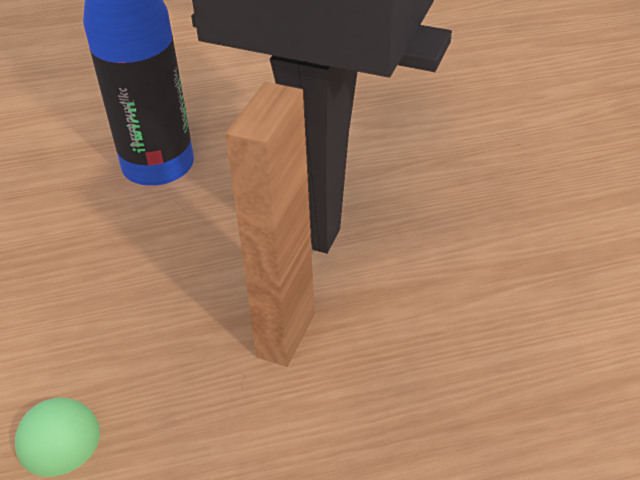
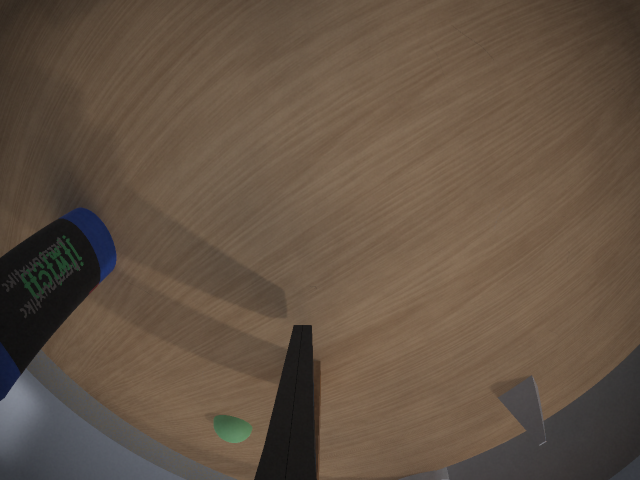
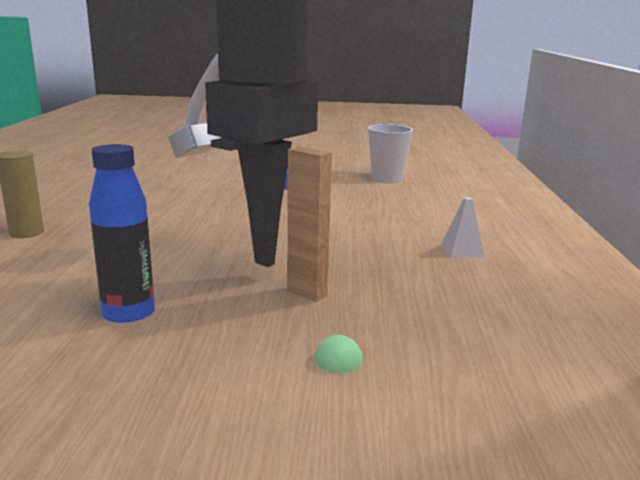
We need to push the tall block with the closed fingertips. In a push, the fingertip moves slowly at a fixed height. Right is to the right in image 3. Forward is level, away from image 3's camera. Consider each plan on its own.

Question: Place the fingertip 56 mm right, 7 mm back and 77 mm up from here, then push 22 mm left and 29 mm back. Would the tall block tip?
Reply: Yes

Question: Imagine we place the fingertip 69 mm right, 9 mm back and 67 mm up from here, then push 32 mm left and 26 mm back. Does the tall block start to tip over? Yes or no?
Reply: Yes
